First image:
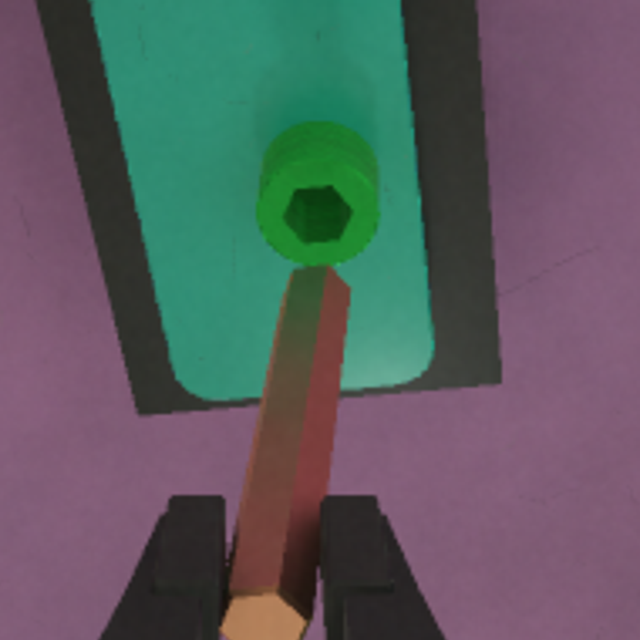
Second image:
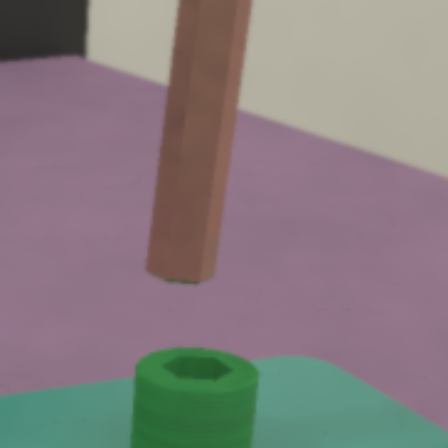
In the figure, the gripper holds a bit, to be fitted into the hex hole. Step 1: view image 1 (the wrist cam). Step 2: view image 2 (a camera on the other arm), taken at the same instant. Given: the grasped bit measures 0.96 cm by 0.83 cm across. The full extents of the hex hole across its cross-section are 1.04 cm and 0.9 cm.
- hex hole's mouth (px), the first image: (317, 215)
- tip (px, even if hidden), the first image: (316, 291)
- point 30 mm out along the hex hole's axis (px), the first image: (312, 333)
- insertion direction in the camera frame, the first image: [0.01, -0.54, 0.84]
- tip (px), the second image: (179, 277)
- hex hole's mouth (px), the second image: (197, 367)
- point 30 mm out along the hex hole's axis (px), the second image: (214, 161)
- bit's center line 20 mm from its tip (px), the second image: (198, 132)
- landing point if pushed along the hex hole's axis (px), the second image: (172, 370)
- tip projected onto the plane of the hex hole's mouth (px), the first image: (319, 239)
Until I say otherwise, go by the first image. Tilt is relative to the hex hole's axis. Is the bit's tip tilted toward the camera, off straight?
No.
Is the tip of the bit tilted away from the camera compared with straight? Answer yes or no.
yes
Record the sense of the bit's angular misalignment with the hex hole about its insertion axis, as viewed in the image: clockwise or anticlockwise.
anticlockwise
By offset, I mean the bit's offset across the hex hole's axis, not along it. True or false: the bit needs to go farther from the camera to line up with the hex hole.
False
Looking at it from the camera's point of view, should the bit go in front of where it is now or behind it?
front
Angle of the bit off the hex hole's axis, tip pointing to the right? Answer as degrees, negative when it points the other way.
3
